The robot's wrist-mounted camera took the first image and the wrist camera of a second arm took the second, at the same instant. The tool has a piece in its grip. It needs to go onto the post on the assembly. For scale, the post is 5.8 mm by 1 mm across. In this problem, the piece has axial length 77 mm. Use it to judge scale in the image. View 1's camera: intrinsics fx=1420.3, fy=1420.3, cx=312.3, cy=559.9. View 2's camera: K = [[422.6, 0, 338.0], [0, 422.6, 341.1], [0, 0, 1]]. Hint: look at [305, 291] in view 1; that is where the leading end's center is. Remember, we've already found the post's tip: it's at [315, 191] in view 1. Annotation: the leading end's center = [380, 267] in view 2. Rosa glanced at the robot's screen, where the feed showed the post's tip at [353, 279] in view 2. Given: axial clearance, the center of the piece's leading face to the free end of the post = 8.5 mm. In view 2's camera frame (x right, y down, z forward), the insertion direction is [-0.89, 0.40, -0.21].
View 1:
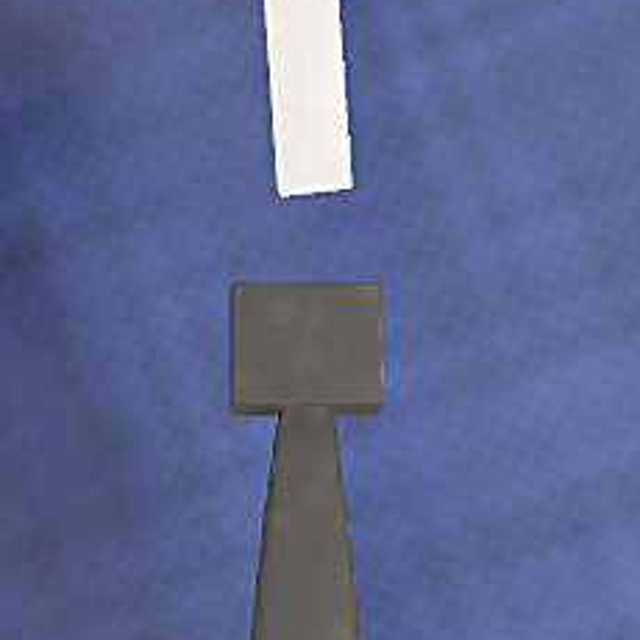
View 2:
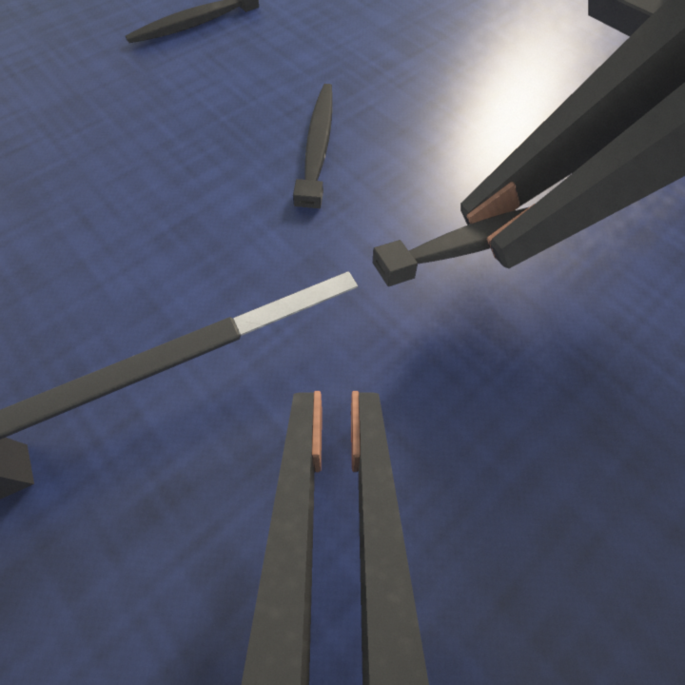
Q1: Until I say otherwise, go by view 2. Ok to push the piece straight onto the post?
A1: No. Tilt the piece's tail end 5 degrees toward the top of the picture, pivoting on its leading end. Twist it 9 degrees anticlockwise, as seen from its tail end. Shift the piece 2.3 mm away from the viewer. Then slide it straight on.
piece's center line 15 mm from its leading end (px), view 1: [305, 487]
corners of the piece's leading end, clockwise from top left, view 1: [229, 281], [382, 281], [378, 301], [233, 301]
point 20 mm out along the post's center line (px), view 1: [333, 443]
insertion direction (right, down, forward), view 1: [-0.07, -0.99, 0.08]
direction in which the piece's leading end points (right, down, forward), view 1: [0.00, -1.00, 0.04]
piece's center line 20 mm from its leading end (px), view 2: [438, 249]
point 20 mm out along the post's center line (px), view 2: [410, 255]
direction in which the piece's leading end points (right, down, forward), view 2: [-0.92, 0.32, -0.21]
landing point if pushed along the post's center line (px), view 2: [355, 277]
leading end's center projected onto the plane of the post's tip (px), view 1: [298, 183]
